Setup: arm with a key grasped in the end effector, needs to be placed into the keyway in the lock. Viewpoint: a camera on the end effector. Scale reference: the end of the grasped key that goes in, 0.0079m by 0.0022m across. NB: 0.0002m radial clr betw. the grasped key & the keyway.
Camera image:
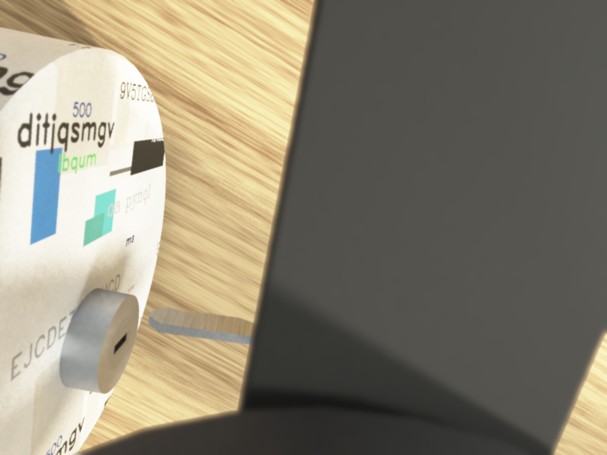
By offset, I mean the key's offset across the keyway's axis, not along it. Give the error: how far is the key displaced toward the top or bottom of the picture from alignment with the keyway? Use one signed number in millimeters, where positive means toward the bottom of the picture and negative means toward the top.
-7.3 mm
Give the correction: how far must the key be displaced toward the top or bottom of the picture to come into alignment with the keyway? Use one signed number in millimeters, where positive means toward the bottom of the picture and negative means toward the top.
+7.3 mm
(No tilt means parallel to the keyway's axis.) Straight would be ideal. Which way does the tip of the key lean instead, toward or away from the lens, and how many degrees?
Toward the lens, 5°
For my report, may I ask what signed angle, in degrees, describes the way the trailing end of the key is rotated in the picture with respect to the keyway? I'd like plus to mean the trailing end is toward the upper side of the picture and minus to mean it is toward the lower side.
+3°
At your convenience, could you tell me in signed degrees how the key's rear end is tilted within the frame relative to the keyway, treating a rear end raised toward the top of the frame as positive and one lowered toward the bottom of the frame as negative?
+3°
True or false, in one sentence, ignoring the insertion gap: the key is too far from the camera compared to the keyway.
False, it is not too far from the camera.
